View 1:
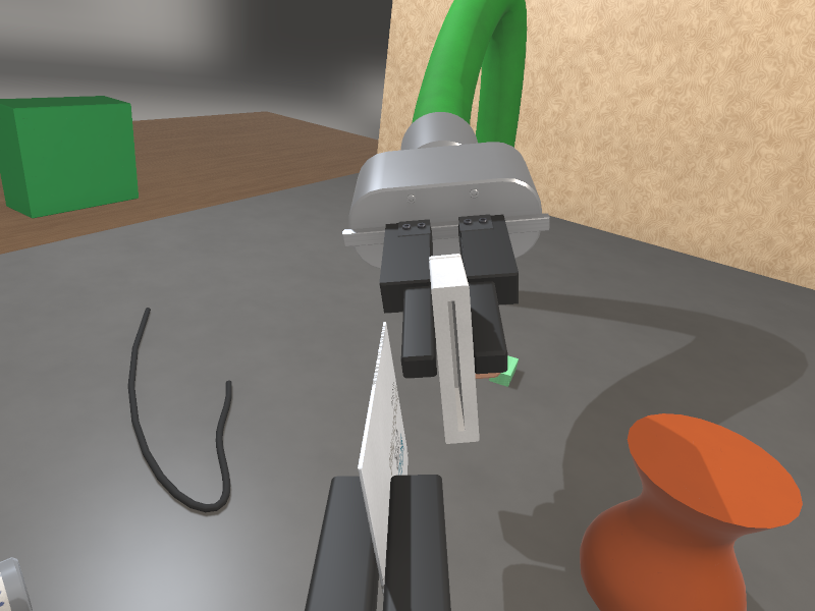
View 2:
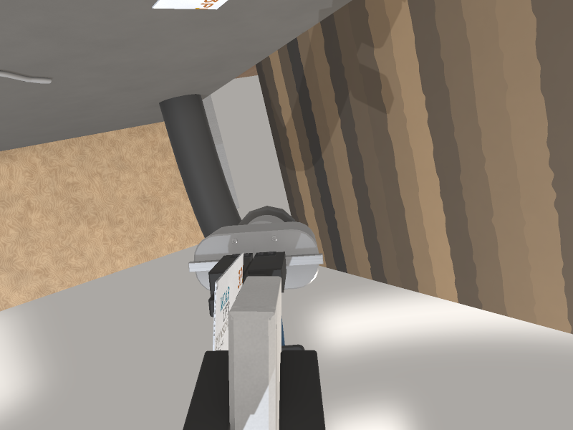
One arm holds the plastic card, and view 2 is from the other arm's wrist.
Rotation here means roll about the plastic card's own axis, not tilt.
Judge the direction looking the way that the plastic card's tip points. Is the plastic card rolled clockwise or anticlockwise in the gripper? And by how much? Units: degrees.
anticlockwise, 6°
